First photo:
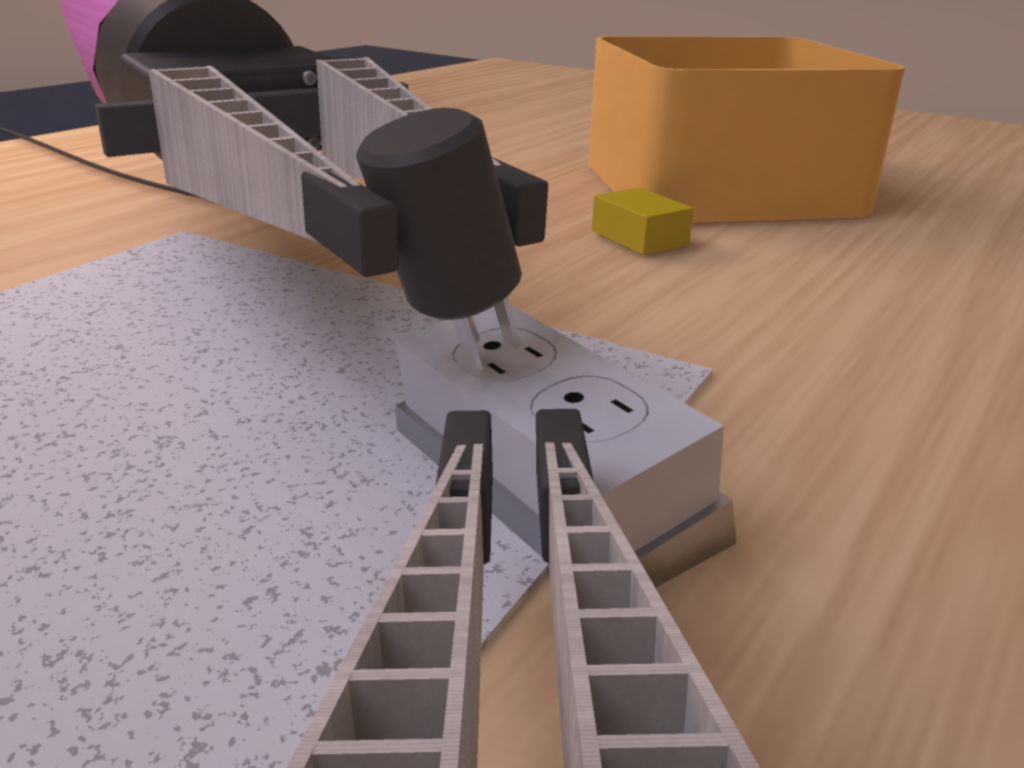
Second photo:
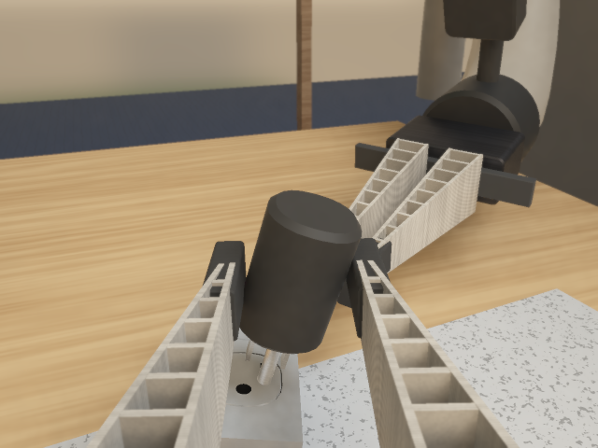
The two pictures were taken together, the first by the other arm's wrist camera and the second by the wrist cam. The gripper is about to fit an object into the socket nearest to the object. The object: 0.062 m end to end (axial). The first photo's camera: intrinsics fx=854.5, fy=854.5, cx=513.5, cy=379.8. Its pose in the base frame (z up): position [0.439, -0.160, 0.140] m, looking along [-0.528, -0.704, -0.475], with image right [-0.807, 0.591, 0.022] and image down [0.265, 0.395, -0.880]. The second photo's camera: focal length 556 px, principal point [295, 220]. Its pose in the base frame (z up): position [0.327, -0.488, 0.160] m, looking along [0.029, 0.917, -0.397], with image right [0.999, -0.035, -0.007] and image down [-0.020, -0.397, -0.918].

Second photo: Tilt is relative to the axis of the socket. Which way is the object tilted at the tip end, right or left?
Left
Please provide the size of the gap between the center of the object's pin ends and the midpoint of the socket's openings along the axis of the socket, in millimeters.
4 mm
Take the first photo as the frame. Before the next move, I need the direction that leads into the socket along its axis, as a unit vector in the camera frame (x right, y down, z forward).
[0.07, 0.84, 0.53]
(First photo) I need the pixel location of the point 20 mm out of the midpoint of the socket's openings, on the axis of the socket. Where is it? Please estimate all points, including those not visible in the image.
[498, 288]
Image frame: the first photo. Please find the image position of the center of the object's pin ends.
[483, 348]
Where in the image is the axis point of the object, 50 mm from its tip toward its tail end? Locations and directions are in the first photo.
[431, 179]
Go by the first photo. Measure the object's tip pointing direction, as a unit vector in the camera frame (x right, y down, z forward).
[0.23, 0.79, 0.58]
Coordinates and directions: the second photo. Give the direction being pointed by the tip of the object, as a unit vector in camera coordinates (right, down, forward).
[-0.27, 0.87, 0.41]
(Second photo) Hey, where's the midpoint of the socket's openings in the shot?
[244, 377]
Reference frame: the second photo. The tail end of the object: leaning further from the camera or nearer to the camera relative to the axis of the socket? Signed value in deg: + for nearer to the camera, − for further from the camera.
2
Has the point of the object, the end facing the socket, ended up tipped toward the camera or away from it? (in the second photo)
Away from it
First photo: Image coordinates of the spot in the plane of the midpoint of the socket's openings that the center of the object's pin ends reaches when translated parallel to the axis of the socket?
[484, 361]
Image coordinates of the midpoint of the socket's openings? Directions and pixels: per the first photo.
[504, 353]
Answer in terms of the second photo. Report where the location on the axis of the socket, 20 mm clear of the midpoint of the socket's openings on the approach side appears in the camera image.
[248, 329]
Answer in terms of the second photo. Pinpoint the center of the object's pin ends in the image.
[264, 369]
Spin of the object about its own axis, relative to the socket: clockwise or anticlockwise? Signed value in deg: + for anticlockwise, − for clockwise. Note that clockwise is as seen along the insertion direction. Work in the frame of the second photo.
-2
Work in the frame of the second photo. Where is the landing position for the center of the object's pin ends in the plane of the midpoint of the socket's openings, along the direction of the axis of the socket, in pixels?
[263, 378]
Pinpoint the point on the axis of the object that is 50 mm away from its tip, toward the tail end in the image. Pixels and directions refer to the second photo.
[305, 245]
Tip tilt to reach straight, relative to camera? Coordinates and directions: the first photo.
3° toward the camera.
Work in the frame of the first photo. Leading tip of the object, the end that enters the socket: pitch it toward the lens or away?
Toward the lens
